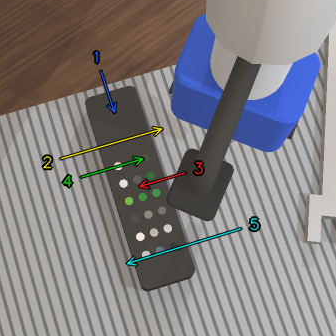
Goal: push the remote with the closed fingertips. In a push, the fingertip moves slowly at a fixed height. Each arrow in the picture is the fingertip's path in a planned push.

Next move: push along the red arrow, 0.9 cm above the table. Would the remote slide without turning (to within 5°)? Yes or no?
Yes

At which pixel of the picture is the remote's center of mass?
(138, 186)

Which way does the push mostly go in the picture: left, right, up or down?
left
